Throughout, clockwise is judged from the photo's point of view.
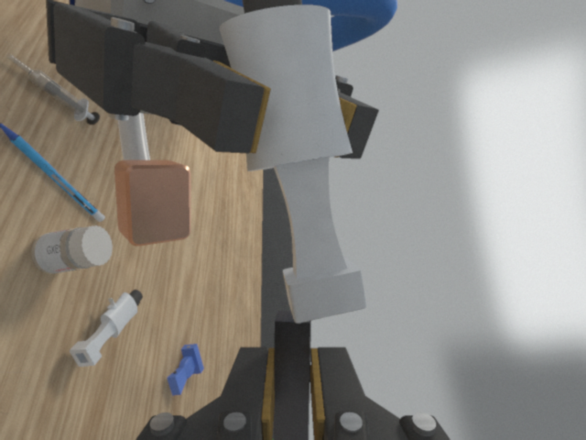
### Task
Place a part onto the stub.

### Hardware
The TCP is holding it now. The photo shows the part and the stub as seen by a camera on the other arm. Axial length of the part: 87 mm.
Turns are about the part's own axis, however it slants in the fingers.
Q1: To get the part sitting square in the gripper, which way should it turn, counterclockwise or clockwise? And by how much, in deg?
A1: counterclockwise, 32 degrees
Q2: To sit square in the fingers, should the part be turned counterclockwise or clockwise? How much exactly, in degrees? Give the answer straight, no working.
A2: counterclockwise, 32 degrees
